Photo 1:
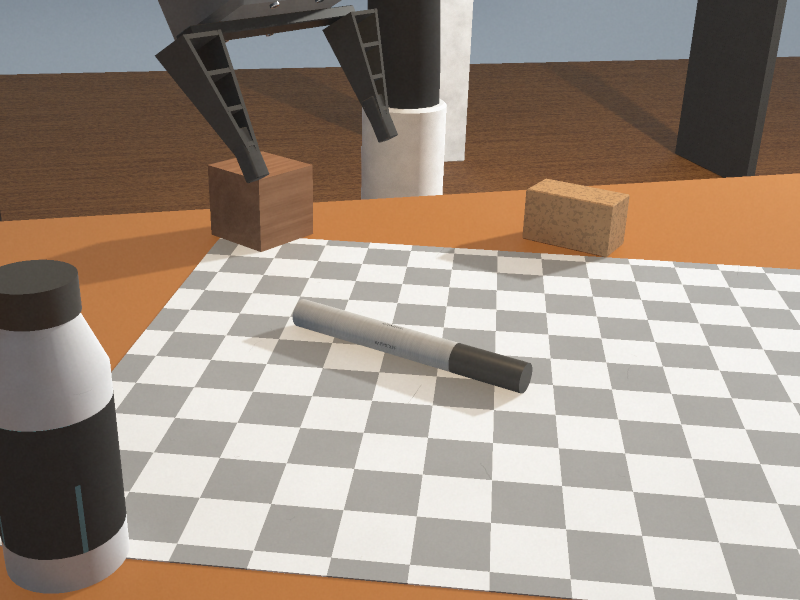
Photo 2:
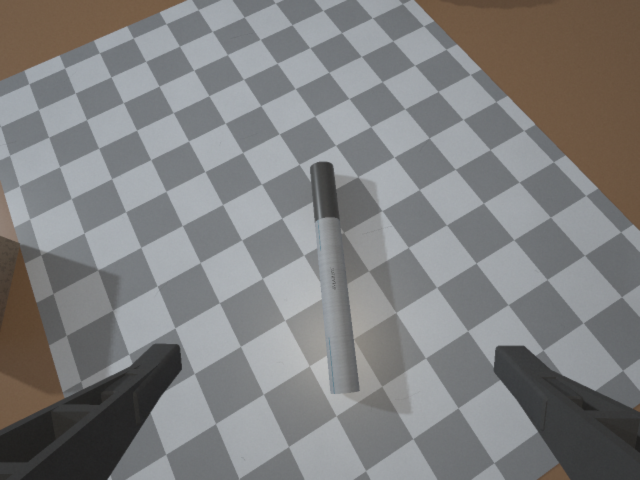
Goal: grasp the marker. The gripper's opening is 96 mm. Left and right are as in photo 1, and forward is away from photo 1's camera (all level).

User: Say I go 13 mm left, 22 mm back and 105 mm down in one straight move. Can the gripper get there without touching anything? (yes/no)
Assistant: no
